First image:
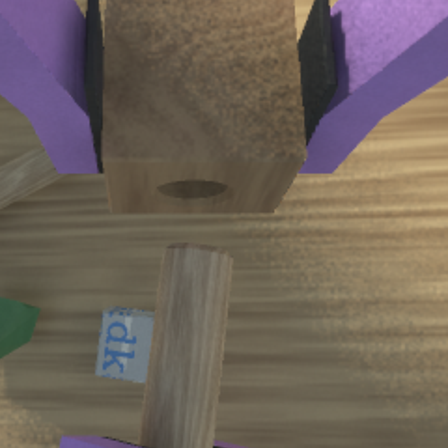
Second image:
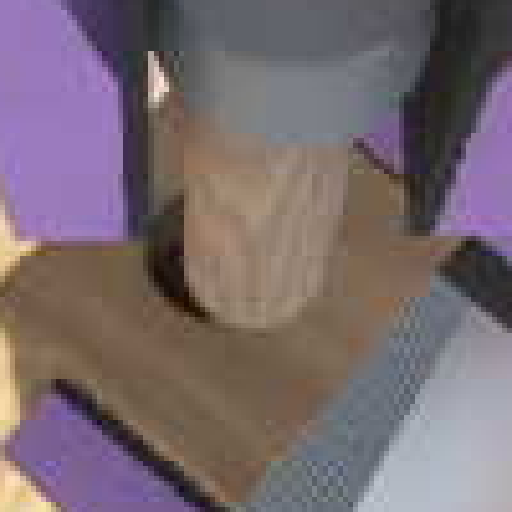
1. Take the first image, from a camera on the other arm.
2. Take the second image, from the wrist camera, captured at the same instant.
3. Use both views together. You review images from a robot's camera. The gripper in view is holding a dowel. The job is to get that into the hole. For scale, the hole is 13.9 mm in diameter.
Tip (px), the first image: (199, 248)
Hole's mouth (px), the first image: (192, 194)
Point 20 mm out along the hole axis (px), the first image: (194, 295)
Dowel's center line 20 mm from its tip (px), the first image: (185, 358)
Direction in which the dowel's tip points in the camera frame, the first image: [0.14, -0.96, 0.25]
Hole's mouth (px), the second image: (214, 250)
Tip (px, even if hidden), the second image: (252, 264)
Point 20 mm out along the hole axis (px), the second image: (220, 212)
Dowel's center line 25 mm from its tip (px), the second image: (267, 163)
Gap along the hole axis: 12 mm
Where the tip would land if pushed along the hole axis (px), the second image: (247, 284)
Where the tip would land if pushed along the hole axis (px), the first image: (197, 186)
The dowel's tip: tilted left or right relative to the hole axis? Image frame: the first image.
Right
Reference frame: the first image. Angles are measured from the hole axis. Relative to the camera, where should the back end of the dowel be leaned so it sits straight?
Toward the camera
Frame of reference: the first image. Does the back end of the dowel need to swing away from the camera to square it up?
No
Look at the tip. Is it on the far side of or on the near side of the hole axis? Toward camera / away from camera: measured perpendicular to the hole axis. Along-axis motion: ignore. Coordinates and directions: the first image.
Near side
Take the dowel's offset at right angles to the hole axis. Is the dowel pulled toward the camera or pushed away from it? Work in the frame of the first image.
pulled
